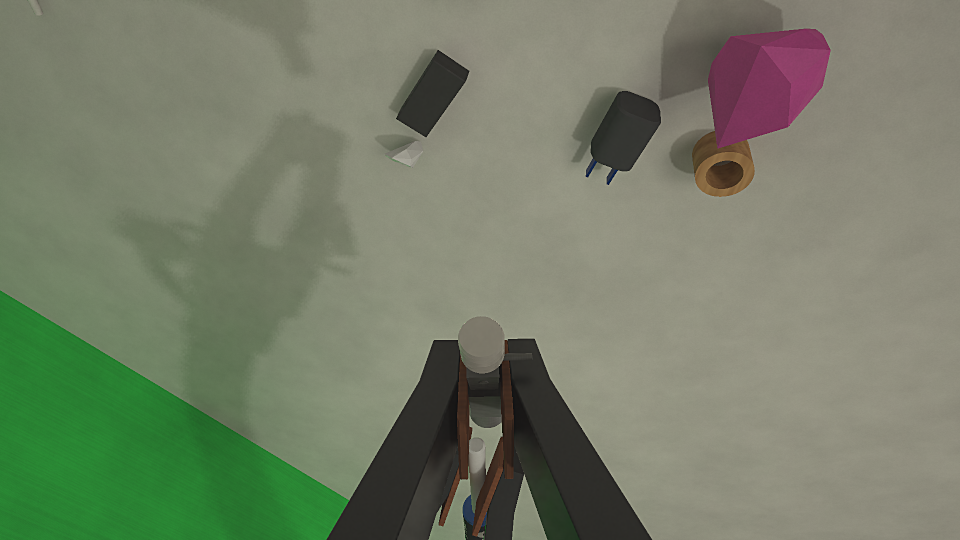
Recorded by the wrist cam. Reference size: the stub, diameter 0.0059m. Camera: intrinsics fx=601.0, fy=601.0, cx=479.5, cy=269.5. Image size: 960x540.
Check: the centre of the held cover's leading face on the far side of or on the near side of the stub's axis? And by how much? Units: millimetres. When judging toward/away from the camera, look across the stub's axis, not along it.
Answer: Far side, 1.7 mm
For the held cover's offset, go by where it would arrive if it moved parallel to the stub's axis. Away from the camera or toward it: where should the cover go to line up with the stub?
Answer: Toward it
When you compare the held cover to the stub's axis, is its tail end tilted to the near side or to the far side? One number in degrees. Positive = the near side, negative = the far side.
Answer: +12
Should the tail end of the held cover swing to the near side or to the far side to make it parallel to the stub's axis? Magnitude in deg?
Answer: Far side, 12°
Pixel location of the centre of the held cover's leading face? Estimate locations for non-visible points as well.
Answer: [487, 409]
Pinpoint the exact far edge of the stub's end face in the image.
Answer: [476, 438]
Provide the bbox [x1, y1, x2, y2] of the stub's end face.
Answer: [469, 438, 483, 451]
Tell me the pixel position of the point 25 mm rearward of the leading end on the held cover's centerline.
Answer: [485, 384]
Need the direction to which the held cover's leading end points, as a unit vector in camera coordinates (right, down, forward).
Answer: [0.03, 0.46, 0.89]
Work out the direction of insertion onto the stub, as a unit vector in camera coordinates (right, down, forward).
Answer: [0.01, 0.63, 0.78]
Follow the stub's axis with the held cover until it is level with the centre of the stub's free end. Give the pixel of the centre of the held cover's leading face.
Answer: [487, 439]
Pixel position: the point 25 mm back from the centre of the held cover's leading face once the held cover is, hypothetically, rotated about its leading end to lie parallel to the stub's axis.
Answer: [487, 366]
